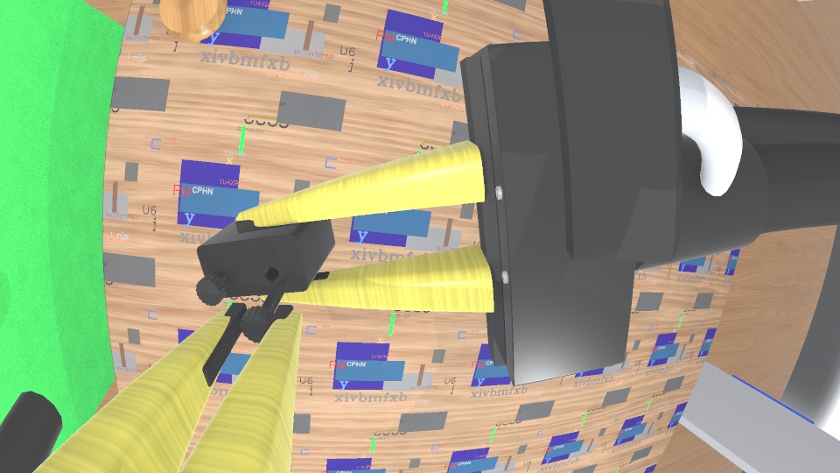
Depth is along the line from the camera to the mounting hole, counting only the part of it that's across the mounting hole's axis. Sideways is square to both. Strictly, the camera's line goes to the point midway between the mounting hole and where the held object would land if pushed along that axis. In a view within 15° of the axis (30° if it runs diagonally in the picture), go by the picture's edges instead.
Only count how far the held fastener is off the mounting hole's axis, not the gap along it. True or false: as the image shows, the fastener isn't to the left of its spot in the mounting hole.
True

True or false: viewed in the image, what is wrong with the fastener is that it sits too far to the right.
True

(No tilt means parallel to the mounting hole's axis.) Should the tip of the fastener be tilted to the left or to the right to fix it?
The tip should be tilted to the right.

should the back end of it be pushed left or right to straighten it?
left

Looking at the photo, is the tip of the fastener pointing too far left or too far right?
It's pointing too far left.
